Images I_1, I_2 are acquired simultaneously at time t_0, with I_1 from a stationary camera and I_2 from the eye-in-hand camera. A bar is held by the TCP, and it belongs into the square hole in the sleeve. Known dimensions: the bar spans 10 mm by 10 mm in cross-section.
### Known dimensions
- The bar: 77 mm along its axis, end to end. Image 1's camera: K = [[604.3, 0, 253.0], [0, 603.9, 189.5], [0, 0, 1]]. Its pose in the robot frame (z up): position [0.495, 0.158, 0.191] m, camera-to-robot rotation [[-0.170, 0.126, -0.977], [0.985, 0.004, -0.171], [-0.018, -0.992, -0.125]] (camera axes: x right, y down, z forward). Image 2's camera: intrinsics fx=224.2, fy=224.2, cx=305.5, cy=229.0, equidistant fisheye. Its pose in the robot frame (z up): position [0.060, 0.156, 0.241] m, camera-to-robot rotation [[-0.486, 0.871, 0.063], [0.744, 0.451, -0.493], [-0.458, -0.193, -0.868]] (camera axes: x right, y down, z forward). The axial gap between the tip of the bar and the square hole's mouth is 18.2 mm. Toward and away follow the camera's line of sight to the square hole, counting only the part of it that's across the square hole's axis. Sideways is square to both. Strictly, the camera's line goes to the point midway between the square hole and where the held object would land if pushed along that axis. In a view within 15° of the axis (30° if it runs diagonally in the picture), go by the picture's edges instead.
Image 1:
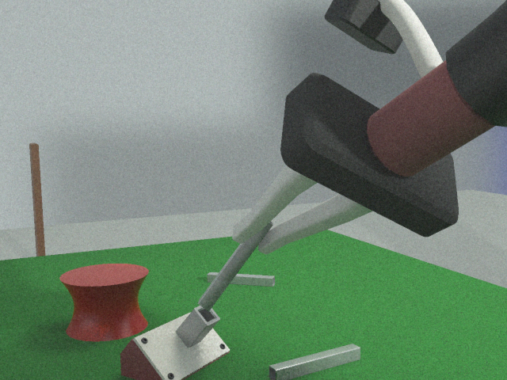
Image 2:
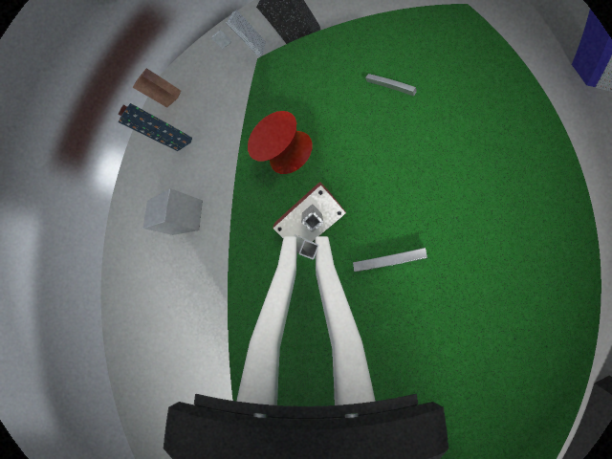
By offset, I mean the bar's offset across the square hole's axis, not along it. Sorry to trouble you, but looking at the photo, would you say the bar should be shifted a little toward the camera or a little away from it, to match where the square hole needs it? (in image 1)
away

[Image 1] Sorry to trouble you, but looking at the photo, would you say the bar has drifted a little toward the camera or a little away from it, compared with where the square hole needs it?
toward

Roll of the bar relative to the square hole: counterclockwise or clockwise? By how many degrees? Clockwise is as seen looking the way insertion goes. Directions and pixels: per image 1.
counterclockwise, 25°

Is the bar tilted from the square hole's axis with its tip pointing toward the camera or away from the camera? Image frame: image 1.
toward
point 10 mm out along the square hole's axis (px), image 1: (214, 305)
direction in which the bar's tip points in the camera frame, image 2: [-0.13, -0.02, 0.99]
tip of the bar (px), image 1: (204, 305)
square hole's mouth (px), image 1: (207, 313)
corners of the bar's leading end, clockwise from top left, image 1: (199, 299), (210, 307), (209, 311), (197, 303)

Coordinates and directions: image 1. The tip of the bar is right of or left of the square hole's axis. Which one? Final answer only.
left

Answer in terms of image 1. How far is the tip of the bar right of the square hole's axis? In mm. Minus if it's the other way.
-6

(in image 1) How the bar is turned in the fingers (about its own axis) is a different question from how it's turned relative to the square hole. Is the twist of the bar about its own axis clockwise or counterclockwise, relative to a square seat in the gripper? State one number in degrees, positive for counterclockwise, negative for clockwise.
-21
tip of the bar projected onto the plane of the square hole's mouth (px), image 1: (191, 320)
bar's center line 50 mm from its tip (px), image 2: (303, 245)
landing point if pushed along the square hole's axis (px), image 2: (298, 233)
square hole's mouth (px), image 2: (312, 222)
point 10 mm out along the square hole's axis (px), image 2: (312, 225)
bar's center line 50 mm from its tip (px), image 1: (244, 250)
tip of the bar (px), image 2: (297, 240)

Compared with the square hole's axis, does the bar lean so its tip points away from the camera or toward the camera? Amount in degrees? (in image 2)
away, 20°

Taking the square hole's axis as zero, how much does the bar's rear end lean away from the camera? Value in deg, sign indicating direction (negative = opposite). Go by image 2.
-20

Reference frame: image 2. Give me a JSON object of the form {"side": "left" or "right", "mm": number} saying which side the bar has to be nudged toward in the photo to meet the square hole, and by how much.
{"side": "right", "mm": 14}

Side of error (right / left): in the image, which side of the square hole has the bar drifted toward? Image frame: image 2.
Left

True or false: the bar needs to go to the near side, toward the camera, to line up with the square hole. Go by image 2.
True

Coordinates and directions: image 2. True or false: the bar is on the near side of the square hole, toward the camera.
False
